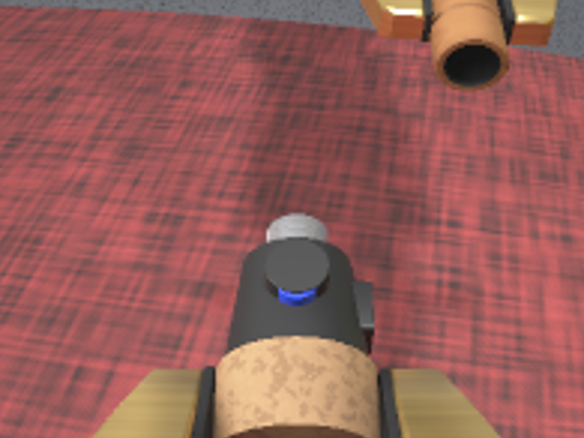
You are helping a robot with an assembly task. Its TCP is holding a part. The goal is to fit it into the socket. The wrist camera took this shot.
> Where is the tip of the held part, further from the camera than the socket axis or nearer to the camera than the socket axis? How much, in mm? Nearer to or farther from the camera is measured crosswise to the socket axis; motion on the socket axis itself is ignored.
further, 4.8 mm
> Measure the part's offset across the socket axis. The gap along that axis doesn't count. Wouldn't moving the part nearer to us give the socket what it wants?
Yes
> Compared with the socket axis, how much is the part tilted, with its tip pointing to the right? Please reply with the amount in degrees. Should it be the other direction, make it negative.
0
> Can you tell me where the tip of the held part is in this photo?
(297, 232)
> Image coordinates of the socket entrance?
(472, 66)
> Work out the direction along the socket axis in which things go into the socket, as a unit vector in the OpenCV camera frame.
[-0.04, -0.85, 0.52]
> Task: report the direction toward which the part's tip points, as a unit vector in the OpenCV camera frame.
[-0.04, -0.85, 0.52]
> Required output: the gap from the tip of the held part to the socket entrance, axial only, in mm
23.8 mm
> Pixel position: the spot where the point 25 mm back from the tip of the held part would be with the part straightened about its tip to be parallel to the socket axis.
(296, 409)
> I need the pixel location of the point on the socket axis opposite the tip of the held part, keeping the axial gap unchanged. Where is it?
(494, 195)
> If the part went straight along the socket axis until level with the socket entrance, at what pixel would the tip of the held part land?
(299, 102)
